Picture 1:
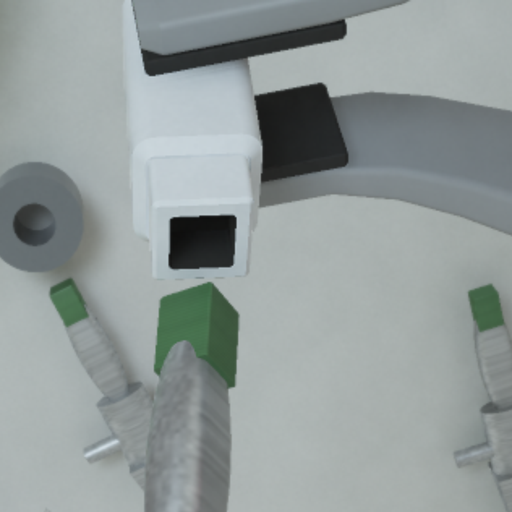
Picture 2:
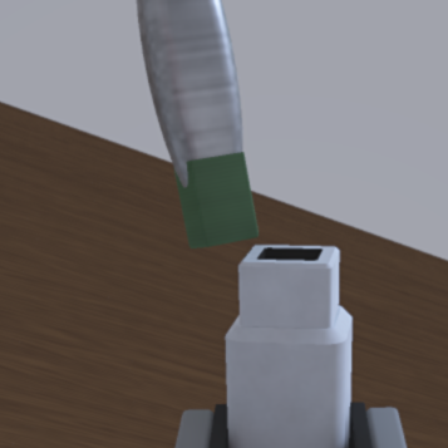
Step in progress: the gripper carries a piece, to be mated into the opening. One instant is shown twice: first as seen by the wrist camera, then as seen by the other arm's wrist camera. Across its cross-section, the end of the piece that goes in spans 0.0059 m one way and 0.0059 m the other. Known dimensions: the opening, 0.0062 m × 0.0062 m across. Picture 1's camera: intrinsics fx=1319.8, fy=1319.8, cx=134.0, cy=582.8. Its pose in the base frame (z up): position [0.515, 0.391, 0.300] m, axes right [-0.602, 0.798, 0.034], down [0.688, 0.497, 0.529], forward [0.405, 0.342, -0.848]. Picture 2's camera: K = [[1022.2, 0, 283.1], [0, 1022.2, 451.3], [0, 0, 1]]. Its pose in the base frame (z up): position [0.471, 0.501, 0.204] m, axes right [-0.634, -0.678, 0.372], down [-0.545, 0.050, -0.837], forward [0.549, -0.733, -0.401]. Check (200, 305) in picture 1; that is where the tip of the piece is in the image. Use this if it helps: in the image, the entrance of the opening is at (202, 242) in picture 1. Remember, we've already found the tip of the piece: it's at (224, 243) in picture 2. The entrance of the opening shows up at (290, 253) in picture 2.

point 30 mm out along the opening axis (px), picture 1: (229, 488)
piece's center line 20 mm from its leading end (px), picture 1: (187, 484)
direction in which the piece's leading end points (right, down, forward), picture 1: [0.08, -0.91, 0.42]
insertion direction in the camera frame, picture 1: [-0.04, -0.81, 0.58]
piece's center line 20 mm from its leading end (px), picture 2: (185, 39)
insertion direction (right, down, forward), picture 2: [0.01, 0.92, 0.38]
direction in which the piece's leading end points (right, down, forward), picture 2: [0.18, 0.96, 0.24]
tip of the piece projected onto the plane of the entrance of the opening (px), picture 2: (224, 252)
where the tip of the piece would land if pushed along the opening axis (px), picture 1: (199, 298)
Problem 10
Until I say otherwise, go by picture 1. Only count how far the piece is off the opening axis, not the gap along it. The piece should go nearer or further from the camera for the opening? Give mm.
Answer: Nearer, 6.9 mm.
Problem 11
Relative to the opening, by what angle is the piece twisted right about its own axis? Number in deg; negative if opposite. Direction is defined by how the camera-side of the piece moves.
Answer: -31.1
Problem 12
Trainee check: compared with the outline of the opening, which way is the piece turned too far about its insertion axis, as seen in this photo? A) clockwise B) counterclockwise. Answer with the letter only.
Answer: B
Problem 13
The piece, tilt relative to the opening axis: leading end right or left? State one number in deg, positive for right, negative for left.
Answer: 8.3
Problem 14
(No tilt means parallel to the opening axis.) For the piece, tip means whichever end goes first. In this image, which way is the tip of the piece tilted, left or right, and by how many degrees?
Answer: Right, 8.3 degrees
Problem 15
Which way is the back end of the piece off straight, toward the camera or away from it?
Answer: Away from the camera, by 10.1°.
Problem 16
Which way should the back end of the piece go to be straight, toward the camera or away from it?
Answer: Toward the camera, by 10.1°.
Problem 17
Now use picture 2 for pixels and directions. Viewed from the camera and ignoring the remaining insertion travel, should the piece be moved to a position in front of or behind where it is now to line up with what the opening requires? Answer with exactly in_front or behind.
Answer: in_front
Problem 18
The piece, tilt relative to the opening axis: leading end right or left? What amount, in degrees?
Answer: right, 9.6 degrees
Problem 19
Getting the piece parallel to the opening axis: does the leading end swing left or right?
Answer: left
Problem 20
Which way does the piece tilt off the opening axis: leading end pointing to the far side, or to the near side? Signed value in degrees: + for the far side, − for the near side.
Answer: -8.9
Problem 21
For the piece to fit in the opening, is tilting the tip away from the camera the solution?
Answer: Yes
